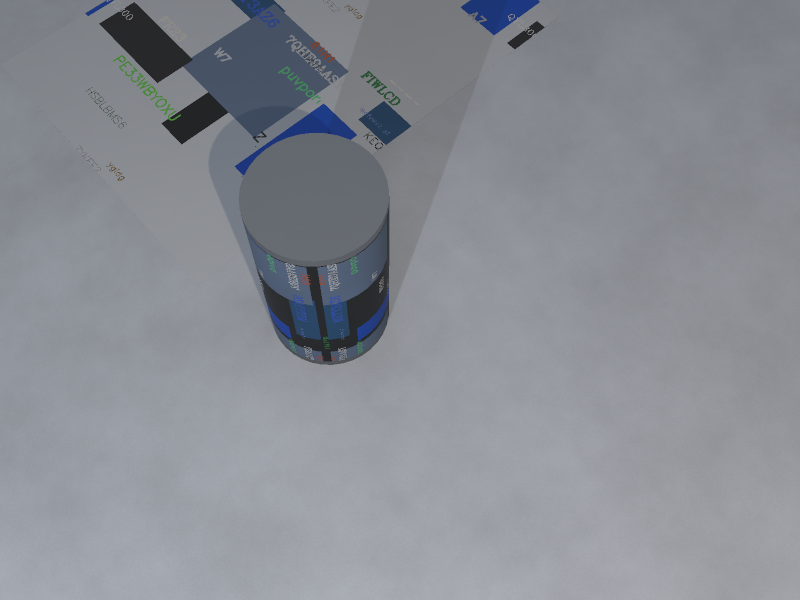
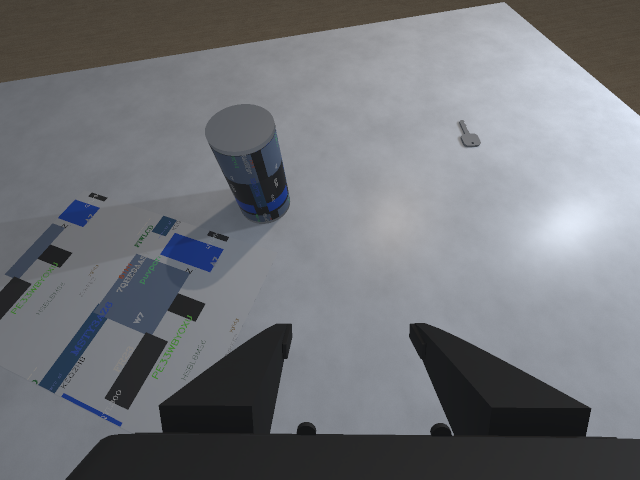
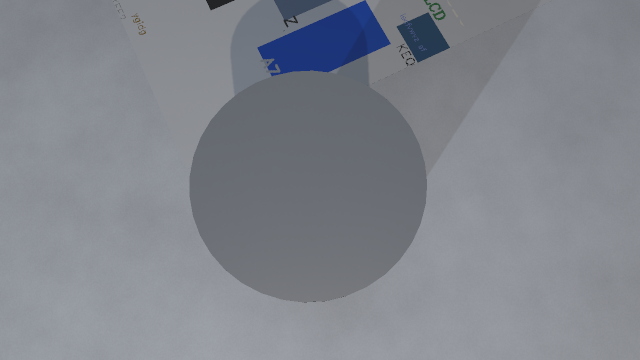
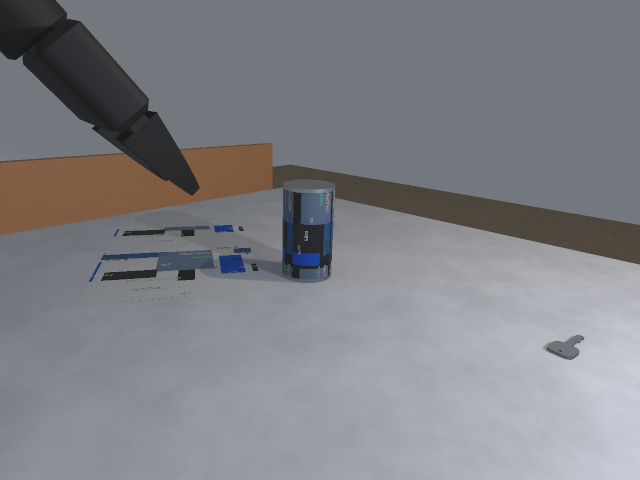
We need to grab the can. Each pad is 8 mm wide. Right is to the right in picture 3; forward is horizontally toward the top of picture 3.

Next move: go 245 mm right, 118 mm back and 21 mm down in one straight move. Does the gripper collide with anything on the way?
No
